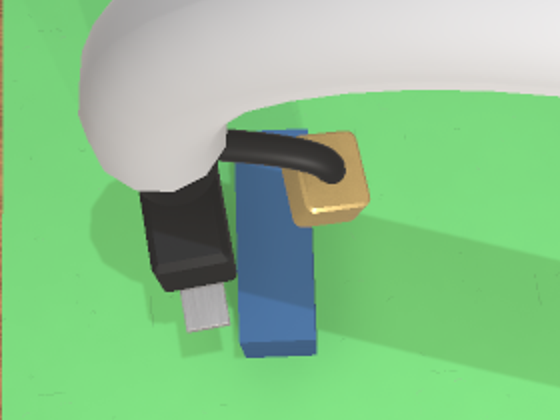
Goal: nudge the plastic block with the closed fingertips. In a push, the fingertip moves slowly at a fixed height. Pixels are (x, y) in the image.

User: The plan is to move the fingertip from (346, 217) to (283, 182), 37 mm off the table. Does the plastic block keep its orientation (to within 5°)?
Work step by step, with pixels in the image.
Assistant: In the image, it goes mostly left.
The center of mass is at (276, 244). Projected to the push's height, it's at (274, 237).
The push's line passes above the center of mass.
Pushing left, above the center of mass, turns it counterclockwise.
Answer: No
